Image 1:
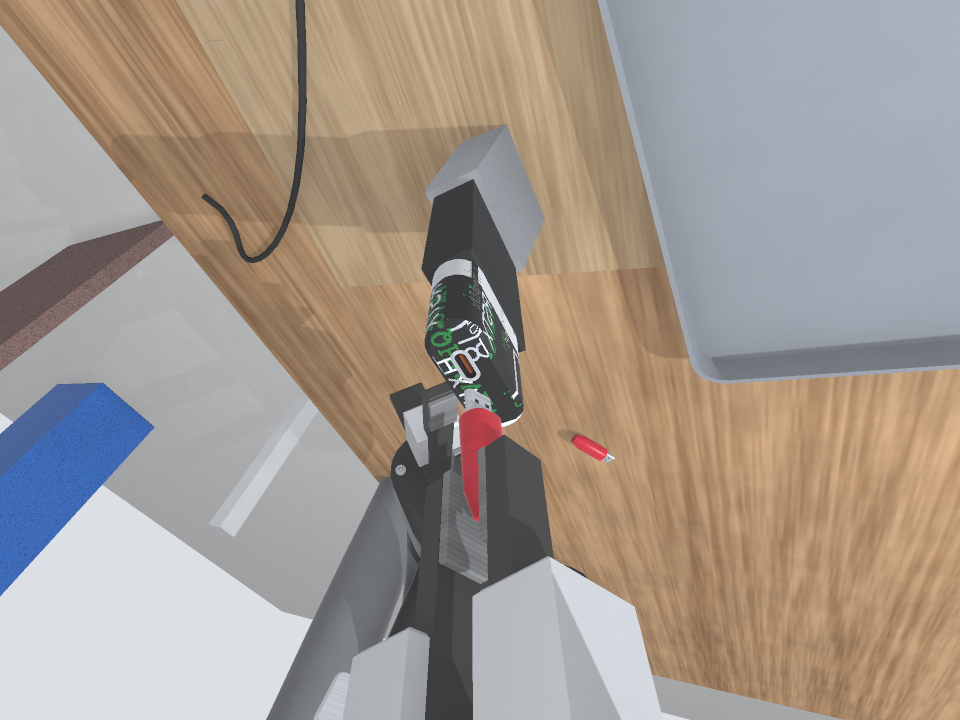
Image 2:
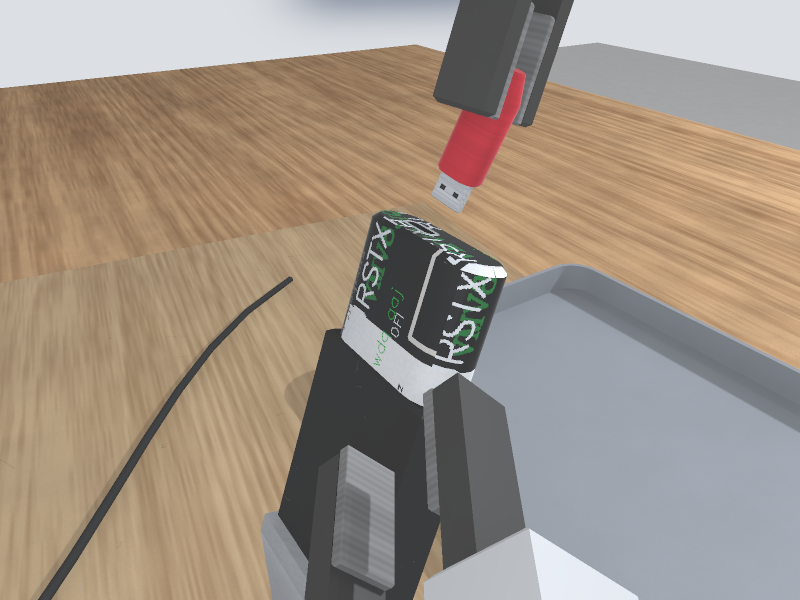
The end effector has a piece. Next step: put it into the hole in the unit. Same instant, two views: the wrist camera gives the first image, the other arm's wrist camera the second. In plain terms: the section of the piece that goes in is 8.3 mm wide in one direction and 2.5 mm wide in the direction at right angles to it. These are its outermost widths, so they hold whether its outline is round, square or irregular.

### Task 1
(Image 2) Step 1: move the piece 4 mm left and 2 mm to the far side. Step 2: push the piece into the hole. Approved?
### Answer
Not yet. Tilt the piece's tail end 8 deg left and 11 deg to the far side, pivoting on its tip. Turn it 20 deg clockwise, as seen from its tail end. Then make that move, and guide it straight in.
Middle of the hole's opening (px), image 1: [465, 366]
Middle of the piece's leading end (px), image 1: [477, 395]
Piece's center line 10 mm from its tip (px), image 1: [480, 429]
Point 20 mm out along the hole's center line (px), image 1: [464, 421]
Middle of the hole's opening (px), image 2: [420, 227]
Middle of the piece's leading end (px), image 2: [445, 203]
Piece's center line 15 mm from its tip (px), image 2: [474, 142]
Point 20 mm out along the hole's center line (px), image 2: [446, 141]
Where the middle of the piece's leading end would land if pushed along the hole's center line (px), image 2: [436, 234]
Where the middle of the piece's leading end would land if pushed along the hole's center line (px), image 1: [477, 376]

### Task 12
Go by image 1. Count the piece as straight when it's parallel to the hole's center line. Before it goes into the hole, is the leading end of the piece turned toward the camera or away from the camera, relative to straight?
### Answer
toward
